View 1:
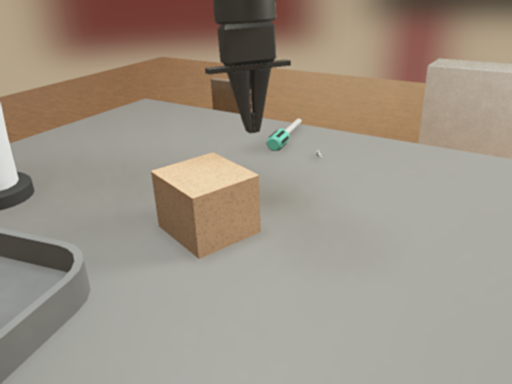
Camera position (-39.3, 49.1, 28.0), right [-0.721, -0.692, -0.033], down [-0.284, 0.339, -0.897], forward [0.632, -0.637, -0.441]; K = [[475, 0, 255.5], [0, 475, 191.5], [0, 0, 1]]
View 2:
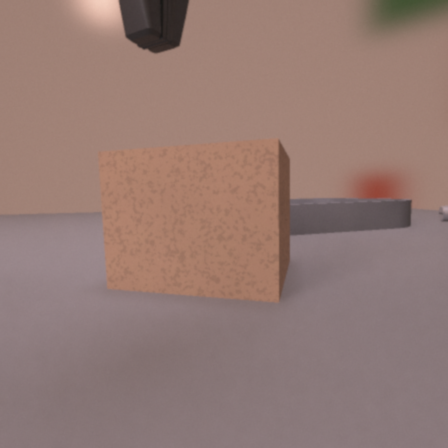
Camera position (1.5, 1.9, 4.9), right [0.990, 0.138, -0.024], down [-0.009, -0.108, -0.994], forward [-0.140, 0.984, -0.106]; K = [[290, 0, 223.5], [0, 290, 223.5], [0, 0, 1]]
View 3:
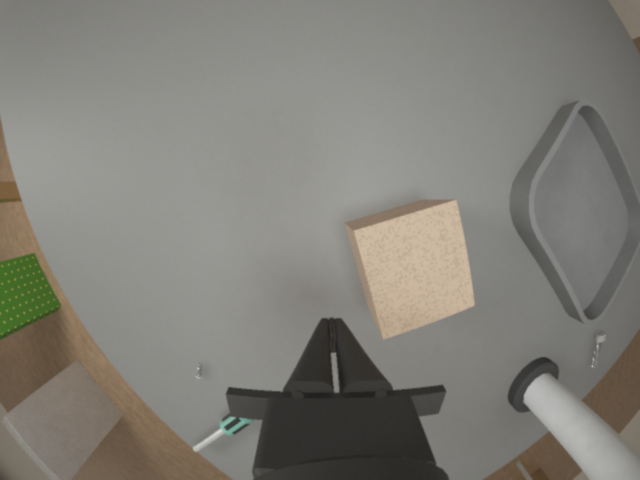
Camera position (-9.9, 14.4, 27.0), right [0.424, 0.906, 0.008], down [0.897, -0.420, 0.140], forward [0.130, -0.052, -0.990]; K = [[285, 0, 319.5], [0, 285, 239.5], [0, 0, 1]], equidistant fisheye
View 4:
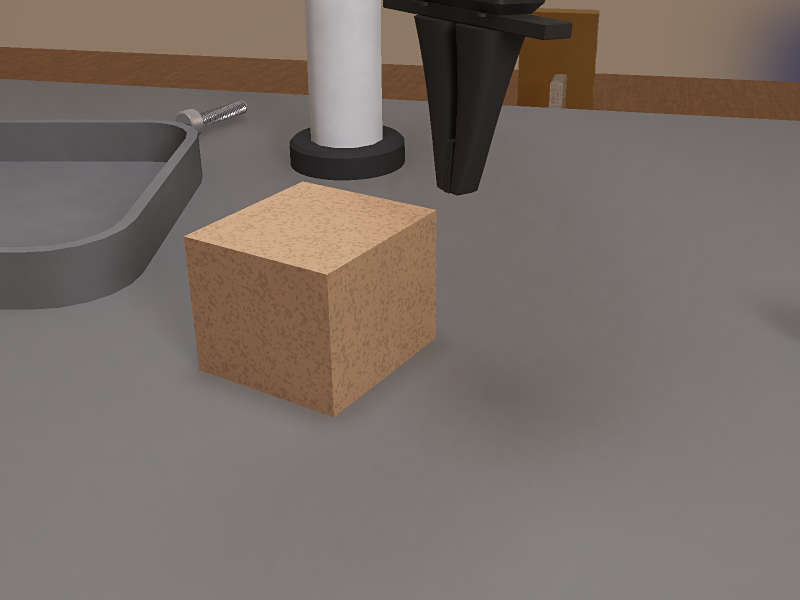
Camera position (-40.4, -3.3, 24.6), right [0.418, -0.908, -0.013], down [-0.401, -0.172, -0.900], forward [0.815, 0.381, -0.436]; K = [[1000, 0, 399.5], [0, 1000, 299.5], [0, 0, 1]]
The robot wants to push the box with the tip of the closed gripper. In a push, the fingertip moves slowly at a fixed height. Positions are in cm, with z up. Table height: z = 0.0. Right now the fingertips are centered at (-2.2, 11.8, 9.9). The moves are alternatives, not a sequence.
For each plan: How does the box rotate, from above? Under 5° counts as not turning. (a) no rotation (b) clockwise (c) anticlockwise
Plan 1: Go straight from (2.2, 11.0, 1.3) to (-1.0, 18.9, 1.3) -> c
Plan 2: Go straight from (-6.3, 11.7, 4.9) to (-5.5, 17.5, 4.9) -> b
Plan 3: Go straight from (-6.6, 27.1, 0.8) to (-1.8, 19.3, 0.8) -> c
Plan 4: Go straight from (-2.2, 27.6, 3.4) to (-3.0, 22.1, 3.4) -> c
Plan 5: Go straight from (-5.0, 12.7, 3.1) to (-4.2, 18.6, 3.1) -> b
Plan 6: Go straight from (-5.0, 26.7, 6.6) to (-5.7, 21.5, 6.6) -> c
